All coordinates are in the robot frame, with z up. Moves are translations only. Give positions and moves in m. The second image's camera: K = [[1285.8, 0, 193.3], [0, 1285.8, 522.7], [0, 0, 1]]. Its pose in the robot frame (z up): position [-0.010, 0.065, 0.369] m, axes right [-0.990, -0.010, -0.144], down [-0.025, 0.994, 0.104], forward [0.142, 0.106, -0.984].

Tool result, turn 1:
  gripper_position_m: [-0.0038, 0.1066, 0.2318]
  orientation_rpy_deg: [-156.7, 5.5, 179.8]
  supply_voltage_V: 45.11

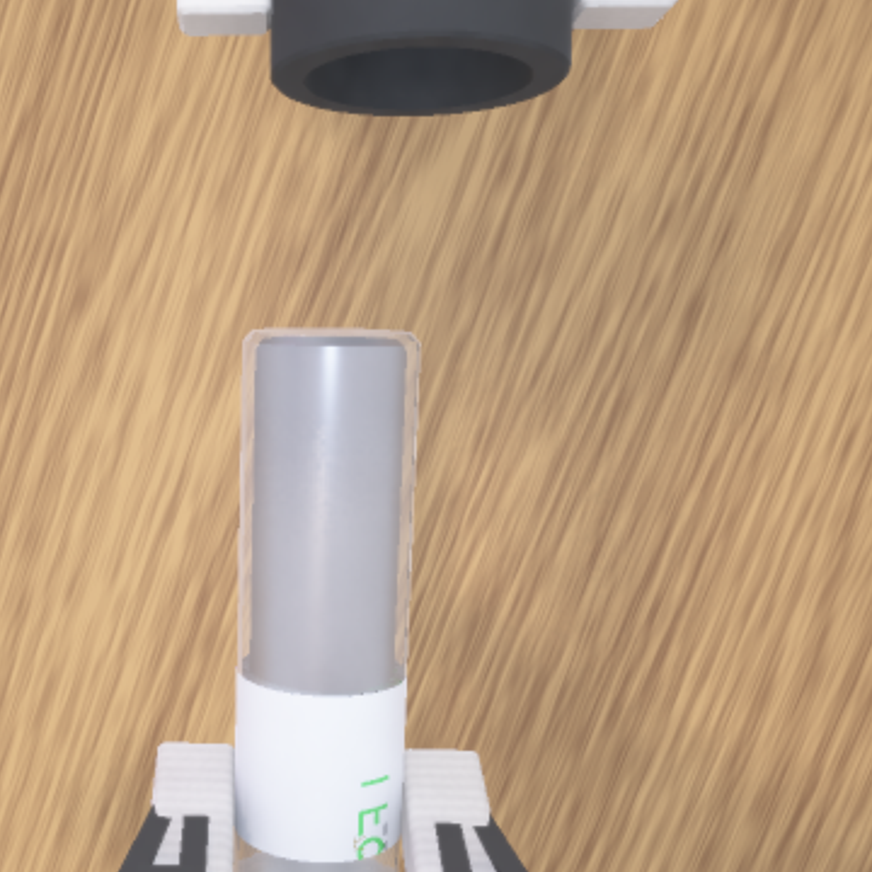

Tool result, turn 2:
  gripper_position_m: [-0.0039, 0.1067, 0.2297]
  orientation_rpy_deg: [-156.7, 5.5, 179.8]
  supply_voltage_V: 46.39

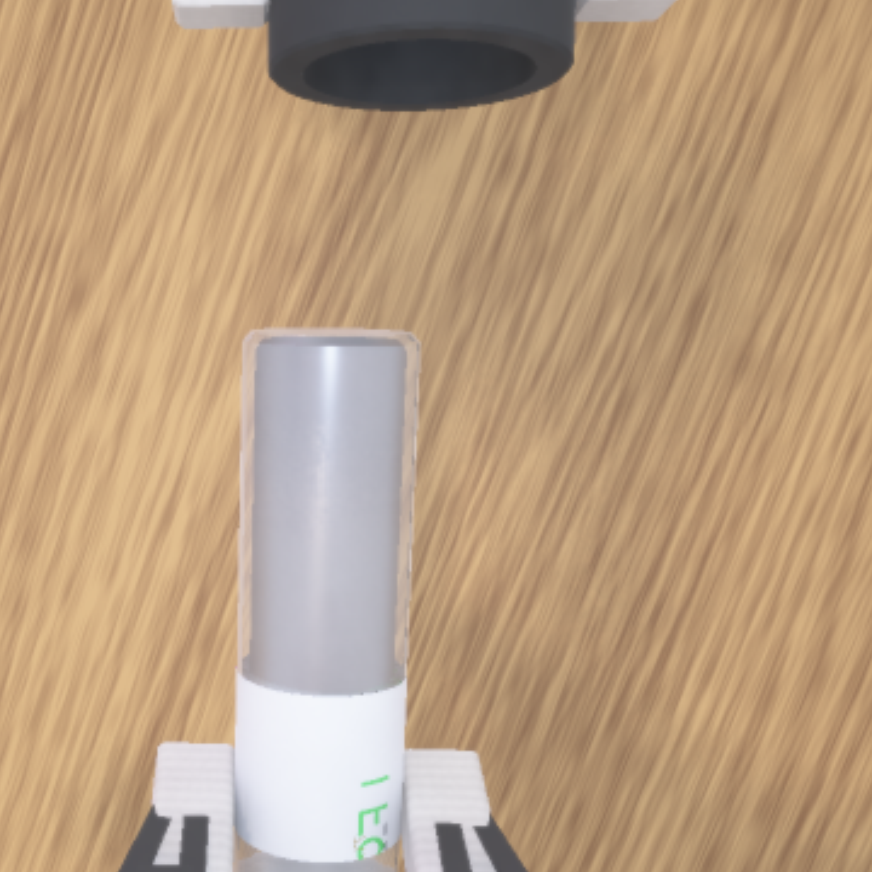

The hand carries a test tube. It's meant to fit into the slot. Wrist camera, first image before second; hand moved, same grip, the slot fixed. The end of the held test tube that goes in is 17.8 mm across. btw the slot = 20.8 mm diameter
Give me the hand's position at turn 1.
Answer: [-0.0038, 0.1066, 0.2318]
